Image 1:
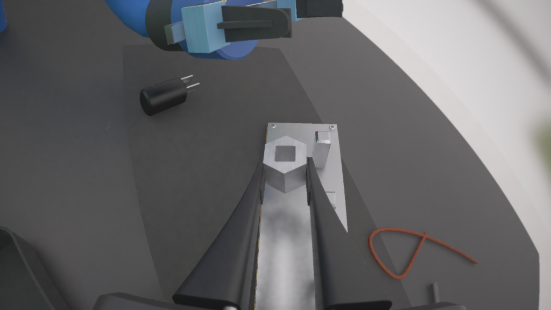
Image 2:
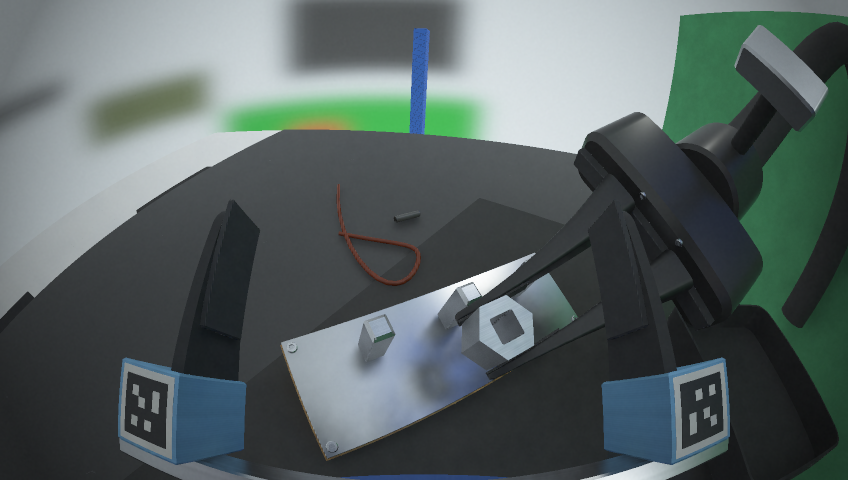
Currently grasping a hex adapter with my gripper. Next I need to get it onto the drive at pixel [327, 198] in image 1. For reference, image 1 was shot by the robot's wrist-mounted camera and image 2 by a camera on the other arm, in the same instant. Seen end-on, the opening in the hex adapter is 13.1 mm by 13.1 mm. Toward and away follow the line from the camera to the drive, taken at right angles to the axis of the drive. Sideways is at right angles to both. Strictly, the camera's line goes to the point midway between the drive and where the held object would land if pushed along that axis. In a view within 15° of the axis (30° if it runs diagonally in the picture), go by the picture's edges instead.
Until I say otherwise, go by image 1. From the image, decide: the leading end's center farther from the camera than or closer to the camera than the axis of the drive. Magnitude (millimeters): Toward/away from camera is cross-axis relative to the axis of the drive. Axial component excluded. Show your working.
Image 1: leading end at (286, 175), drive at (327, 198)
Image 2: leading end at (486, 341), drive at (471, 292)
Let g be the gap along the axis, d the offset away from image 1's camera, and s the offset to the right in image 1
s ≈ -31.7 mm
In image 1 it looks 5.9 mm out along the axis: 0.46 g + 0.87 d + 0.16 s = 5.9
In image 2 it looks -14.3 mm out along the axis: 0.59 g - 0.68 d + 0.45 s = -14.3
Solving: g = 9.0 mm, d = 7.9 mm
Answer: 7.9 mm farther
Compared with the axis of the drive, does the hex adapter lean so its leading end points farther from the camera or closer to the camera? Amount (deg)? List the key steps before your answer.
If it were straight, the hex adapter would be seen about 31° from end-on
It's seen about 35° from end-on
Its tail end leans 35 - 31 = 4° farther from the camera, so its leading end points closer to the camera
Answer: 4° closer
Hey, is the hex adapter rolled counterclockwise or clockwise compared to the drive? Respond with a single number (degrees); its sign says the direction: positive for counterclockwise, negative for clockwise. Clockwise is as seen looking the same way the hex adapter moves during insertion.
-1
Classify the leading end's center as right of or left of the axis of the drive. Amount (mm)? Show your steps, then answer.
Leading end at (286, 175), drive at (327, 198)
Gap along the axis ≈ 8.8 mm
Pushed straight on, it lands at (286, 181)
Its miss has a component of 43.9 px left
Scale that way ≈ 1.38 px/mm
Offset = 43.9 / 1.38 = 31.8 mm
Answer: 31.8 mm left
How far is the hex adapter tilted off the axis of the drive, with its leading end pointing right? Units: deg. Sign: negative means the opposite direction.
+3
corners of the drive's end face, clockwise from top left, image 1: (320, 191), (334, 191), (335, 204), (320, 204)
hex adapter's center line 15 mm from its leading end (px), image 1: (285, 162)
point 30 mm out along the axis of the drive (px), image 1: (334, 176)
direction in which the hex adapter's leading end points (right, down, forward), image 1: [0.06, 0.63, 0.78]
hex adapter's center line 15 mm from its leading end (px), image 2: (498, 332)
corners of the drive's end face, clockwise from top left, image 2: (459, 287), (473, 281), (482, 296), (468, 302)
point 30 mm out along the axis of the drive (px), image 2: (493, 264)
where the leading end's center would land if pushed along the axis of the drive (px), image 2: (479, 346)
